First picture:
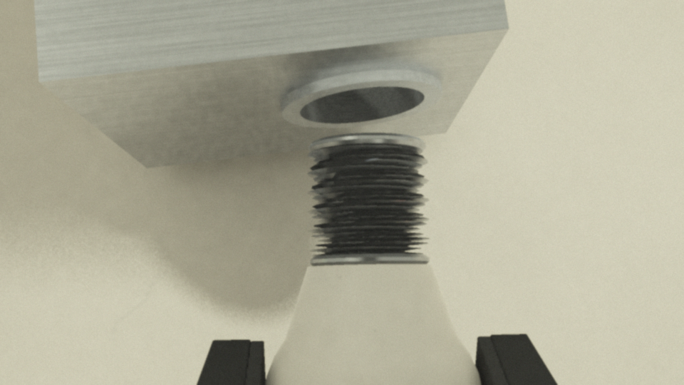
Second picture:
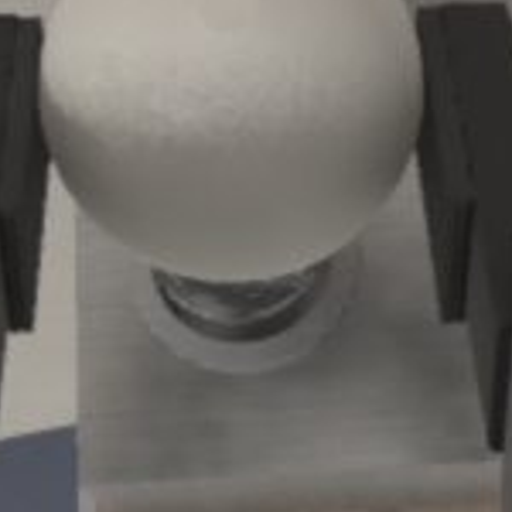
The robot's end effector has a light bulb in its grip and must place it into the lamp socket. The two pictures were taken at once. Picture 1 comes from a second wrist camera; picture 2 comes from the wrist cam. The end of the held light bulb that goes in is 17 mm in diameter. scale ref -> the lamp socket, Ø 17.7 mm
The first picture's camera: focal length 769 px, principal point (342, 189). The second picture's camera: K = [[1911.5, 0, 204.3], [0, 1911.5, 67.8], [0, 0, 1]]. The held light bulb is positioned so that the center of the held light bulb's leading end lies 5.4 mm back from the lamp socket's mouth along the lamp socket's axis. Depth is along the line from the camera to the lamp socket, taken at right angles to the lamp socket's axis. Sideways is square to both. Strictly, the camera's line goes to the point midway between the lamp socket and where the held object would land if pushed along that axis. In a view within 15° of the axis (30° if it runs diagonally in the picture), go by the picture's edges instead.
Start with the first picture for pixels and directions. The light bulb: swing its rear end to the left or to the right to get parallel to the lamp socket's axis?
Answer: right

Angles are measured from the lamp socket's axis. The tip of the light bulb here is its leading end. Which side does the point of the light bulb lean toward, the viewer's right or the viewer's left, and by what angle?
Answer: The viewer's right, 6°

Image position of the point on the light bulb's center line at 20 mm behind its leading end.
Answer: (370, 288)

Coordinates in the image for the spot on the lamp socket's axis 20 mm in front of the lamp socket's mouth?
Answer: (380, 247)

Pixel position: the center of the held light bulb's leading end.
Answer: (367, 143)

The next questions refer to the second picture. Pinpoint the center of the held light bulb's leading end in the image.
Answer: (234, 239)

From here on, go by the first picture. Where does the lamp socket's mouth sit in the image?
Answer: (362, 106)

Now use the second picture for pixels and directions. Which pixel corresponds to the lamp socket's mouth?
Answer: (240, 253)

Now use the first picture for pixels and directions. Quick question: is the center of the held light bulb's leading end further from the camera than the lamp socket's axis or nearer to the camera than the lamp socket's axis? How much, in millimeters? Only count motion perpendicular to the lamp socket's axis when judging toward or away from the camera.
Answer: 0.2 mm nearer

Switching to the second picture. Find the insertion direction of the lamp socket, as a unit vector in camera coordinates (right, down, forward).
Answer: [0.12, 0.36, 0.92]

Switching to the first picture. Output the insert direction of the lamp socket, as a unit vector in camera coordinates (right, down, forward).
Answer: [-0.12, -0.98, 0.16]

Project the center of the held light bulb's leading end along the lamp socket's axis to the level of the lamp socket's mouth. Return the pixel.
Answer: (362, 105)

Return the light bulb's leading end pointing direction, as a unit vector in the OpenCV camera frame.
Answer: [-0.02, -0.99, 0.12]

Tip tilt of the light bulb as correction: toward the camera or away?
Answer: As correction, the tip should be tilted 2° away from the camera.

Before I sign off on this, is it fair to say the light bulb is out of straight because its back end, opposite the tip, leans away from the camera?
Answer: Yes

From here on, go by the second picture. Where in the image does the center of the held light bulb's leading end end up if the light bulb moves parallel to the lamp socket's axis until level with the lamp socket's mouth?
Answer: (240, 255)
